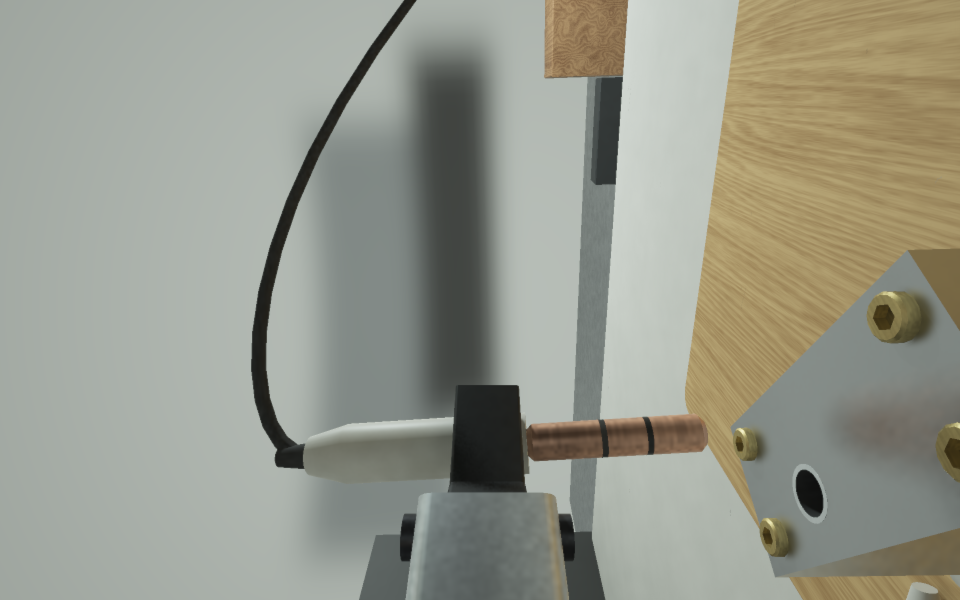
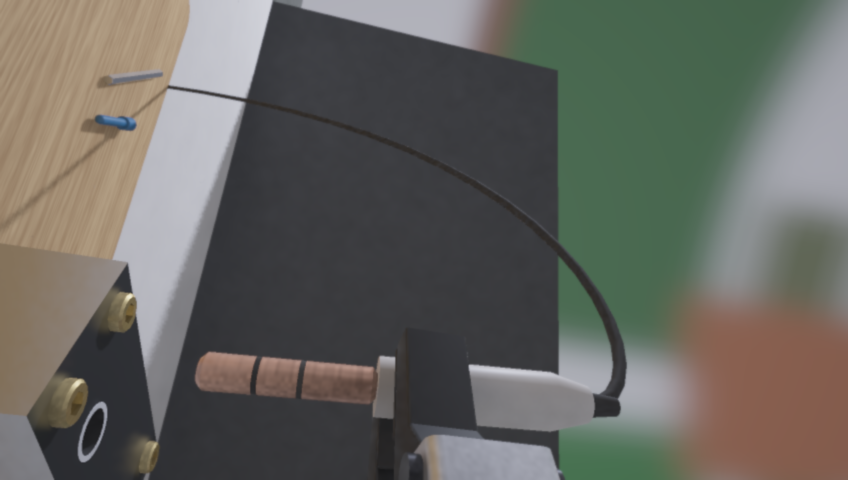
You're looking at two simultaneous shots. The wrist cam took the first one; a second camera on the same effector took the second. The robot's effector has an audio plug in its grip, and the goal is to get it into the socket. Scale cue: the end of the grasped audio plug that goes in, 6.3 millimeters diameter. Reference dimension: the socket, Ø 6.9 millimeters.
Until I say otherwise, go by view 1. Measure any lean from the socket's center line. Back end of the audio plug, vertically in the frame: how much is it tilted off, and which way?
2°, down
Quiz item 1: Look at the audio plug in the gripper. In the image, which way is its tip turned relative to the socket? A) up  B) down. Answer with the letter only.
A
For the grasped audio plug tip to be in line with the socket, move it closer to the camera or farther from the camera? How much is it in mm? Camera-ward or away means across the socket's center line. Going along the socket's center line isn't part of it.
closer, 5.9 mm
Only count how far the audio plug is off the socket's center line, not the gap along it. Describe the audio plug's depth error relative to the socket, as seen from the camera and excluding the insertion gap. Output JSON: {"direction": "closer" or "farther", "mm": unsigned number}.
{"direction": "farther", "mm": 5.9}
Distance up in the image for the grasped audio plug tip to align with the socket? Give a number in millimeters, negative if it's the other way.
-9.6
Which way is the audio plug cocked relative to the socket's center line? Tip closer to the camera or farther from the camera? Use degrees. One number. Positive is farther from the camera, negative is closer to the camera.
-4
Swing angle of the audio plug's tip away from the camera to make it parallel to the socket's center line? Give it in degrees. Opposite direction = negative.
4
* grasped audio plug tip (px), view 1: [703, 432]
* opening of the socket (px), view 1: [809, 493]
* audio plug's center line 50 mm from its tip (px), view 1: [414, 449]
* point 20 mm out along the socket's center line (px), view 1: [677, 495]
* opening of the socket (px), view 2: [93, 431]
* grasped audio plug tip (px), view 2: [200, 370]
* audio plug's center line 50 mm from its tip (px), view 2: [486, 395]
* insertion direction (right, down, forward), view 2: [-0.97, -0.16, -0.17]
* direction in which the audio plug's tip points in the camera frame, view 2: [-0.99, -0.12, -0.11]
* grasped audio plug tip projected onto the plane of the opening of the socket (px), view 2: [122, 361]
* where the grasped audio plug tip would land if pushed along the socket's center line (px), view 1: [776, 430]
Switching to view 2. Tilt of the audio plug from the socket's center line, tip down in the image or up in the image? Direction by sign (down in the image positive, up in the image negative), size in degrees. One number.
1
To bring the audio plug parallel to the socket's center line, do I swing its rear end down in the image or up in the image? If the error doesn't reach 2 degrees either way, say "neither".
neither
